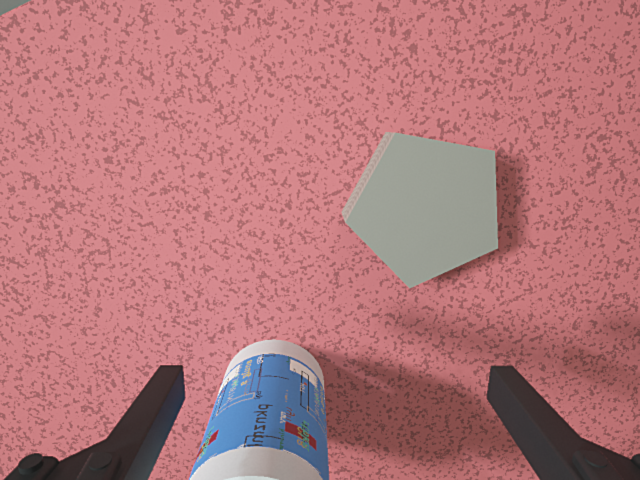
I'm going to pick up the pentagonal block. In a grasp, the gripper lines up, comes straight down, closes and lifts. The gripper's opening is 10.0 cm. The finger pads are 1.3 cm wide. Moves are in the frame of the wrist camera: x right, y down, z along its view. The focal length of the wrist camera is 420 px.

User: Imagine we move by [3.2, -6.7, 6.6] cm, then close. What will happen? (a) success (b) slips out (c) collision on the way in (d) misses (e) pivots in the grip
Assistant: a

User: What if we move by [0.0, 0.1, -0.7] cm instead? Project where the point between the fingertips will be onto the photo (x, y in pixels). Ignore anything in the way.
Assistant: [338, 393]

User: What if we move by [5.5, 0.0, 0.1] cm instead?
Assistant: [505, 381]

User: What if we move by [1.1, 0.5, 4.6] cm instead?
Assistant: [358, 358]
